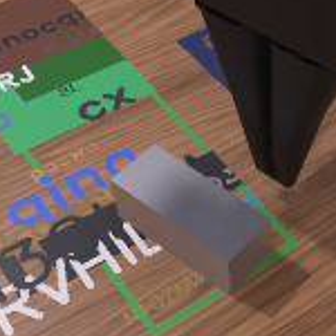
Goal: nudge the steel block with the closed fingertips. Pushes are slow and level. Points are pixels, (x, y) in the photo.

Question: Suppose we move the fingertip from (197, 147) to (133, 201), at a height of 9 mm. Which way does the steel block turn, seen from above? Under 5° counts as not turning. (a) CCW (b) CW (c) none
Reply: a
